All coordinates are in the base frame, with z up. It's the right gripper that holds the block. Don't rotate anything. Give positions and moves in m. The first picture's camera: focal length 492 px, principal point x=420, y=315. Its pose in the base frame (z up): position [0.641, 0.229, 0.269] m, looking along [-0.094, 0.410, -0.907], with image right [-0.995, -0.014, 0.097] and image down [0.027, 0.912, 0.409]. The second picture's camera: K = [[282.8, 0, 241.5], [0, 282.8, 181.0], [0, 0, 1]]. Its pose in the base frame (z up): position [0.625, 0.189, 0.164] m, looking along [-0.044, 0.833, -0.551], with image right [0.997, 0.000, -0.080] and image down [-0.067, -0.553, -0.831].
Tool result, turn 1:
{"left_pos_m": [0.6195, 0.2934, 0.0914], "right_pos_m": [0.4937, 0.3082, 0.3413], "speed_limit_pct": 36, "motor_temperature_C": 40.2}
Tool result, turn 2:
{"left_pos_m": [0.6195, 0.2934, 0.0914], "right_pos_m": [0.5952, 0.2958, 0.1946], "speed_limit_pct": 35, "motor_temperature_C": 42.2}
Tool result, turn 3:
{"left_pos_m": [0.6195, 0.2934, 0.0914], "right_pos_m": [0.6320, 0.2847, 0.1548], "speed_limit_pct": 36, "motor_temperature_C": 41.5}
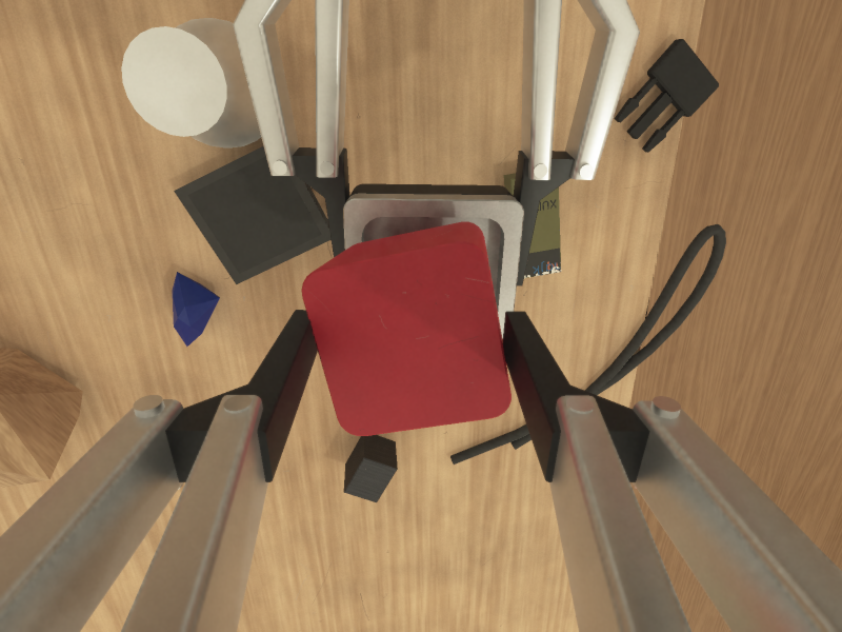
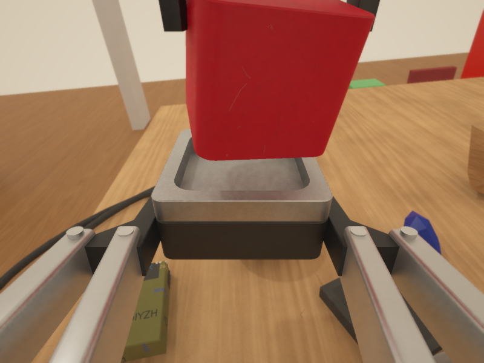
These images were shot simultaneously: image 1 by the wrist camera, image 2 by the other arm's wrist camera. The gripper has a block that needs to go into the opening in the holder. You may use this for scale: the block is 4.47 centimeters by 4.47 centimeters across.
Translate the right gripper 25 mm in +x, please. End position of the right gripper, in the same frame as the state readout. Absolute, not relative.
[0.6570, 0.2847, 0.1548]
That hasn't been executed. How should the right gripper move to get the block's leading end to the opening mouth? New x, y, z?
[0.6279, 0.2844, 0.1413]
